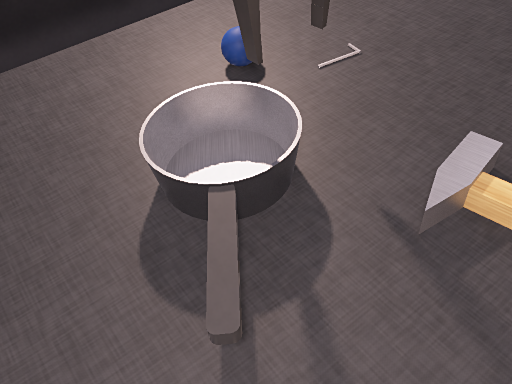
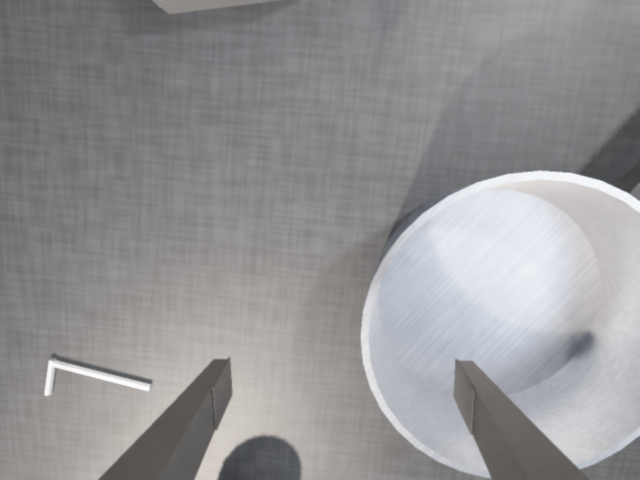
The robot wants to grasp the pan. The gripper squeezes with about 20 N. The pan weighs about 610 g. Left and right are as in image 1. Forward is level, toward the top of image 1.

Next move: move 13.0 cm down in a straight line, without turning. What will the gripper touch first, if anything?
The pan
